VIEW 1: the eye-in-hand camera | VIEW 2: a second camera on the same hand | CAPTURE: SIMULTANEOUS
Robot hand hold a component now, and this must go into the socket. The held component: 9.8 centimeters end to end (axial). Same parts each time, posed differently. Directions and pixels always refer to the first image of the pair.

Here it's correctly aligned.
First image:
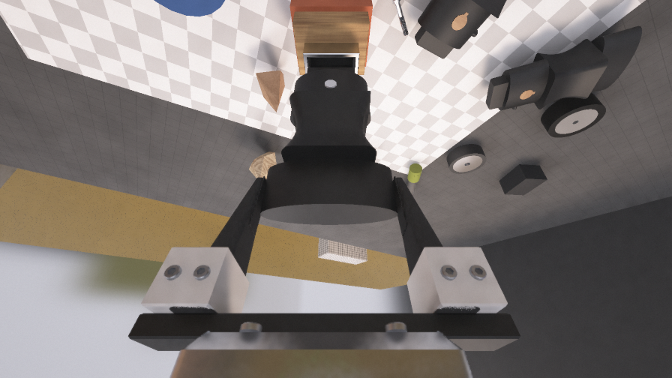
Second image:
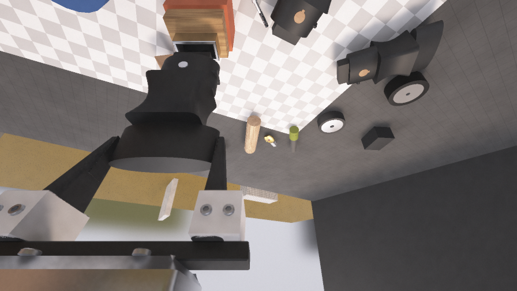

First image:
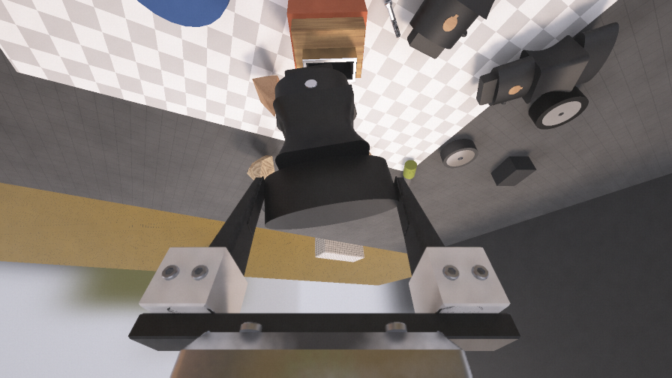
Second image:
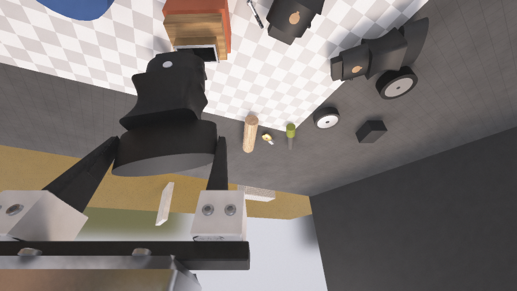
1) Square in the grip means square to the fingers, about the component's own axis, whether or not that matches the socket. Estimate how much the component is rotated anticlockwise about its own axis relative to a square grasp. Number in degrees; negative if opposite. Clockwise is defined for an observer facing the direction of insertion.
+3

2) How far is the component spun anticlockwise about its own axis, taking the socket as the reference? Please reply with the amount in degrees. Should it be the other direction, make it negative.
+3

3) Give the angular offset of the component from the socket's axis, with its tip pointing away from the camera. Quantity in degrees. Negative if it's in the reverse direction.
0

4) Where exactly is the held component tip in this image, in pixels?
[309, 74]

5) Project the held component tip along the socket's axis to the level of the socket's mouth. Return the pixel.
[309, 64]

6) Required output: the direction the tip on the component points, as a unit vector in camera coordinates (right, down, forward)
[-0.16, -0.85, 0.50]

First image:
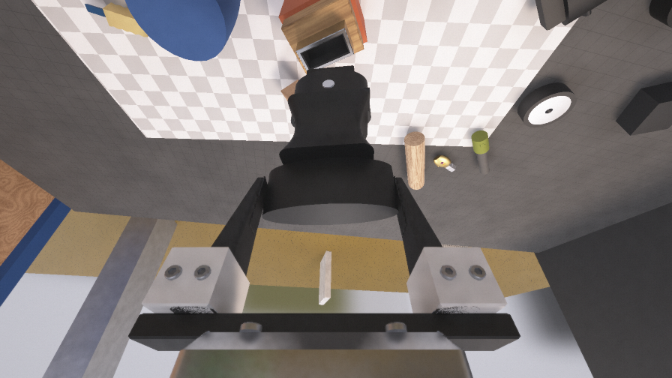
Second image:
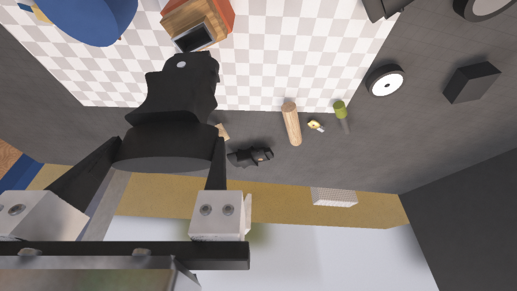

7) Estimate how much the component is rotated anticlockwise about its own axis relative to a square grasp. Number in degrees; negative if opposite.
+6

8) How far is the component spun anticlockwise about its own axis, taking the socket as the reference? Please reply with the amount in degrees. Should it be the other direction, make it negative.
-18

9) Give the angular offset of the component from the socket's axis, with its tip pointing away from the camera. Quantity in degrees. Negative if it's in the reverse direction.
-3

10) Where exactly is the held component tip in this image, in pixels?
[331, 75]

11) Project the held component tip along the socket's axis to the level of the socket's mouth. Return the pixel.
[331, 58]

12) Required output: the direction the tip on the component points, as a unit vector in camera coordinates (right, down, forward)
[0.00, -0.85, 0.52]
